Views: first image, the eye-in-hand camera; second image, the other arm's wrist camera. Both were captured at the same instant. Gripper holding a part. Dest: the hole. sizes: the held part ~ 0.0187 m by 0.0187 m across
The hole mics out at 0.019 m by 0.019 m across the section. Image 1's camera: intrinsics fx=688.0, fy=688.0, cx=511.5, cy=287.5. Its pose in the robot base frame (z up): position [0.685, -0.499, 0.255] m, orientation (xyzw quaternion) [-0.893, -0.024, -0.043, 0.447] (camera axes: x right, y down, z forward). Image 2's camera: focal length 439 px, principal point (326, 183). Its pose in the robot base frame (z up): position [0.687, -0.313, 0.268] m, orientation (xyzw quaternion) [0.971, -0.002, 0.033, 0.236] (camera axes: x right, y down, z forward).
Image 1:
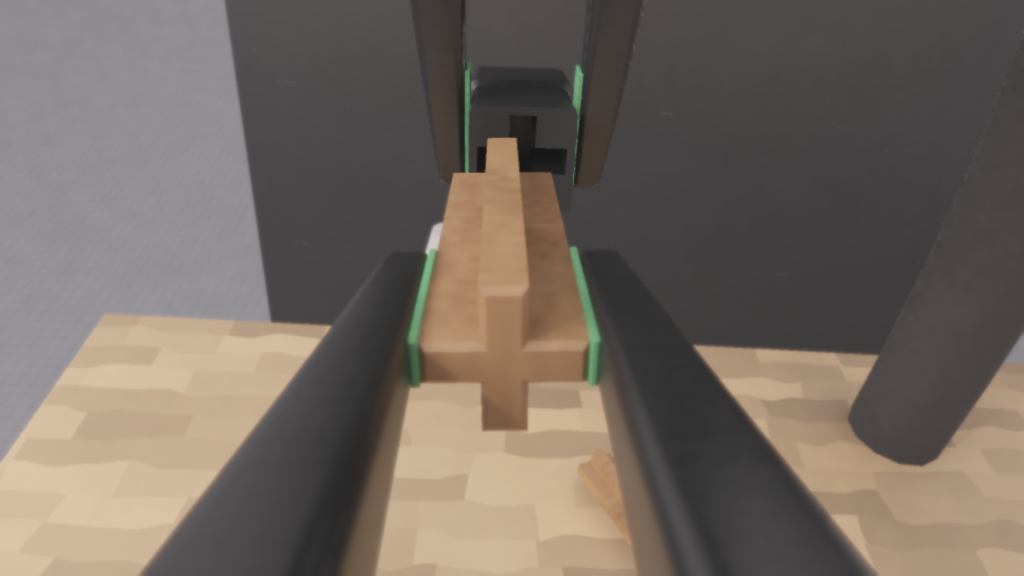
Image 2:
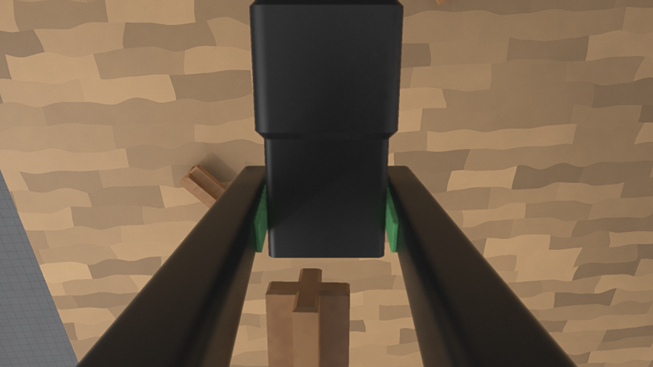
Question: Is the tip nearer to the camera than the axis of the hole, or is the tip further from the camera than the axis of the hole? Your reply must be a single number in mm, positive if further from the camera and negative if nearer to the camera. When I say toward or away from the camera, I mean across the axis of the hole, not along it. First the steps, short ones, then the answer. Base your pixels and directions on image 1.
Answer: Image 1: tip at (502, 184), hole at (521, 160)
Image 2: tip at (308, 286), hole at (326, 234)
Let g be the gap along the axis, d the offset away from image 1's camera, and s the offset to the right in image 1
s ≈ -4.2 mm
In image 1 it looks 4.2 mm out along the axis: 0.27 g + 0.96 d + 0.05 s = 4.2
In image 2 it looks 11.5 mm out along the axis: 0.92 g - 0.39 d + 0.03 s = 11.5
Solving: g = 13.0 mm, d = 0.9 mm
So: +0.9
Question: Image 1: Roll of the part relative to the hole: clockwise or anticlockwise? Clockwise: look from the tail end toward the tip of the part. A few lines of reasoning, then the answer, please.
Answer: Across its tip, its midline runs from (458, 185) to (546, 184)
Matched to the hole, that would run from (458, 183) to (546, 186)
So it's rolled about 2° anticlockwise
So: anticlockwise
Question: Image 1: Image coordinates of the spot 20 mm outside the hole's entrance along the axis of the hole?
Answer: (524, 189)
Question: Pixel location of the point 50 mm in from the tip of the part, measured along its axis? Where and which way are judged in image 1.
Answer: (503, 300)
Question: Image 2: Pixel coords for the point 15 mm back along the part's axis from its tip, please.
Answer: (309, 342)
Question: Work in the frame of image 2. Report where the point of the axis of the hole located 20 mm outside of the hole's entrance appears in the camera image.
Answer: (326, 316)
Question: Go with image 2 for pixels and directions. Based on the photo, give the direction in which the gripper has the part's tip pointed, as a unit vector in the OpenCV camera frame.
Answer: [0.00, -0.96, -0.28]
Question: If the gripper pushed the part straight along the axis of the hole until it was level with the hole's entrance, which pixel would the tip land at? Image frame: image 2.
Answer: (307, 232)
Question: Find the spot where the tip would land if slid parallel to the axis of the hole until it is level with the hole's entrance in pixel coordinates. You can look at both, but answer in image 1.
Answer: (502, 166)
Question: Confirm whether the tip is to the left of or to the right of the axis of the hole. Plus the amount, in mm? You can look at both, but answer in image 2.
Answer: left, 4.0 mm
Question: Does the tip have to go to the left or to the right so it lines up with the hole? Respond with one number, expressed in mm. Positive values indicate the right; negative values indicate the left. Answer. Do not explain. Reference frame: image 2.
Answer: +4.0
